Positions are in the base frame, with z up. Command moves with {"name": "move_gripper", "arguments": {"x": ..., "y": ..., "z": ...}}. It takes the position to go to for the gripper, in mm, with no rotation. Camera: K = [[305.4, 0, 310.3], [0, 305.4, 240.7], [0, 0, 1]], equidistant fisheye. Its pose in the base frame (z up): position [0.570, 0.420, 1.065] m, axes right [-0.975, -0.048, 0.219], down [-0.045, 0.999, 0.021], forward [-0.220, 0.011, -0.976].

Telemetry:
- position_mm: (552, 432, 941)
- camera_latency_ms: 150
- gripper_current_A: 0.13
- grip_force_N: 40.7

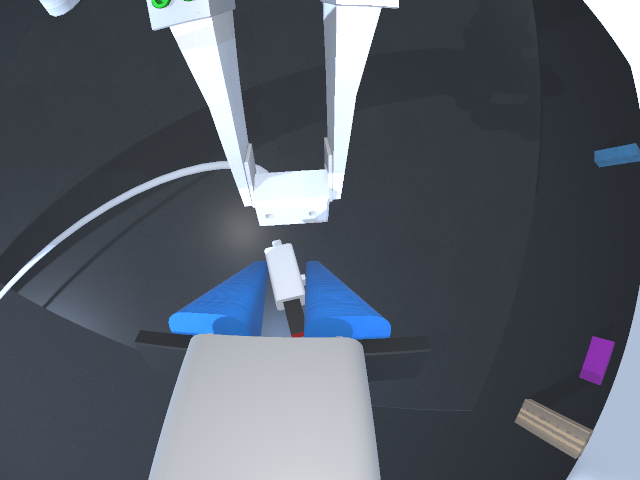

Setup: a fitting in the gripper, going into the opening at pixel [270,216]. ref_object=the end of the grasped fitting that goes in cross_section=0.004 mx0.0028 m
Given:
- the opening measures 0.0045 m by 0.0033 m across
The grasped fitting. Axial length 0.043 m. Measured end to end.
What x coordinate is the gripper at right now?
552
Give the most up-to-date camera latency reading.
150 ms
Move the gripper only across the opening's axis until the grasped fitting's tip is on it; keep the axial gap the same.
{"name": "move_gripper", "arguments": {"x": 555, "y": 428, "z": 947}}
